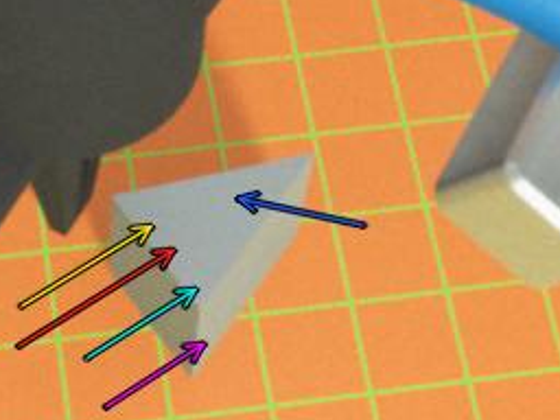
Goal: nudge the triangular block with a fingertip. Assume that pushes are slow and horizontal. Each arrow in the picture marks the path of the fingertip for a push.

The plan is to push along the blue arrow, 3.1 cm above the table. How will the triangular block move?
It slides, and turns counterclockwise by about 25° (seen from above).
